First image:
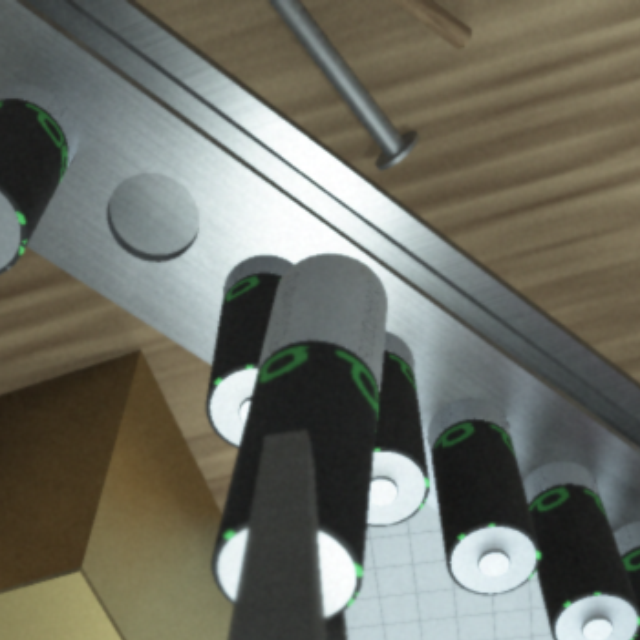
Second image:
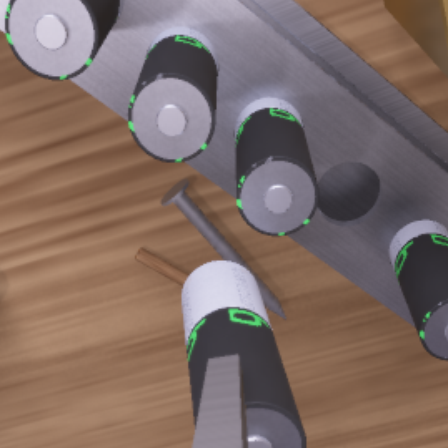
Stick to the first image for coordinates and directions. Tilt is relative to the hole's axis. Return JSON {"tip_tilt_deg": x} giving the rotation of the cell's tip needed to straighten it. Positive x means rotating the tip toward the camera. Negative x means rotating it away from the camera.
{"tip_tilt_deg": -5}
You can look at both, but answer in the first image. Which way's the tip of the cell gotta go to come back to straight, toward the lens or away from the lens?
Away
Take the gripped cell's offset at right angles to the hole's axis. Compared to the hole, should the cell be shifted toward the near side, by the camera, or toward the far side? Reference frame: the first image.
Toward the far side, 12.0 mm.
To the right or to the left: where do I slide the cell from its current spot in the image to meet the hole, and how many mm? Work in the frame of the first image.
To the left, 33.9 mm
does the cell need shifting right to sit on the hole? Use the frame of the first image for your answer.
no
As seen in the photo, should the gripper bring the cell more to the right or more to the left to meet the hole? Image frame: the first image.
It should bring it more to the left.
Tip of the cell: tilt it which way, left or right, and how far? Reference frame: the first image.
4° to the left
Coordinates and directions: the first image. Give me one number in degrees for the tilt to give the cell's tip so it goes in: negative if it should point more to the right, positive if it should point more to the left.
+4°
